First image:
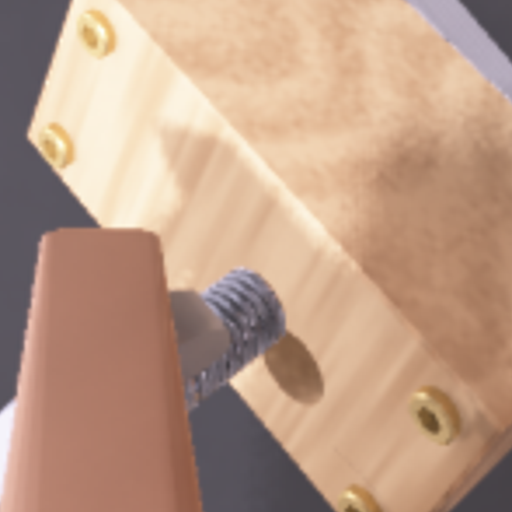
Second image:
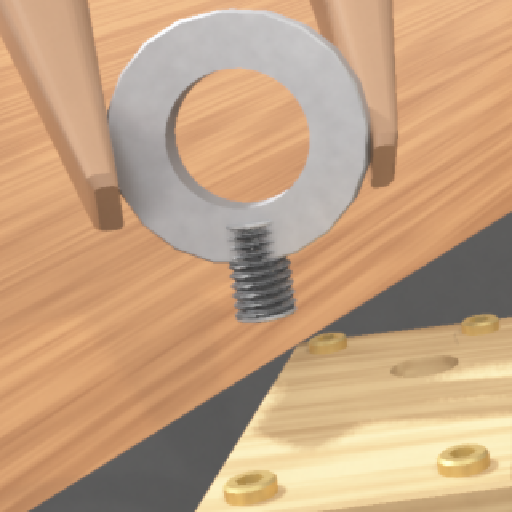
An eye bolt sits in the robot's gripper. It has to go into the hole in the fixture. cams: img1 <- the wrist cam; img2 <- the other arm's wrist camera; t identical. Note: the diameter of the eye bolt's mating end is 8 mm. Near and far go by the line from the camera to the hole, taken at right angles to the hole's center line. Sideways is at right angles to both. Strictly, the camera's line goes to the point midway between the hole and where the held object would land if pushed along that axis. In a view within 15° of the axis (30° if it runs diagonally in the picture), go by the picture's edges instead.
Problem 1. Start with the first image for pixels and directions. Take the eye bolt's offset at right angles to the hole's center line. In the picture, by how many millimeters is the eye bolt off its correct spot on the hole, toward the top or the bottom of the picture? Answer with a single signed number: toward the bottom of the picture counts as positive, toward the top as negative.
-7 mm

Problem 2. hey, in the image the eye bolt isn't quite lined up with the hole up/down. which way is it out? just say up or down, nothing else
up

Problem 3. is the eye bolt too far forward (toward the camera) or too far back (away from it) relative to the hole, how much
too far forward, 18 mm

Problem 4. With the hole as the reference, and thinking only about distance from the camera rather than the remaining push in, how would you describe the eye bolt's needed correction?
Further from the camera
